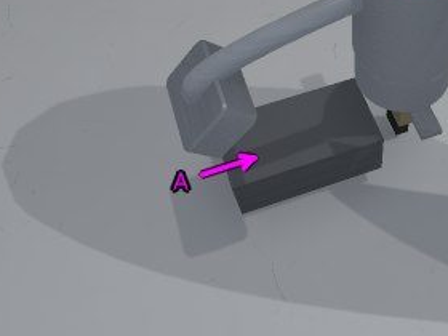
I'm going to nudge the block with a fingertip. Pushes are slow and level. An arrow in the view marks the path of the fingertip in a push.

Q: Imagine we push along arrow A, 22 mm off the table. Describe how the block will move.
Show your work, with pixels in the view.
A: The push goes from (202, 174) to (254, 158).
In the view, it goes mostly right.
The center of mass is at (299, 145).
The push's line passes through the center of mass.
Pushing right, through the center of mass, slides it with almost no turn.
Answer: It slides along with almost no turn.
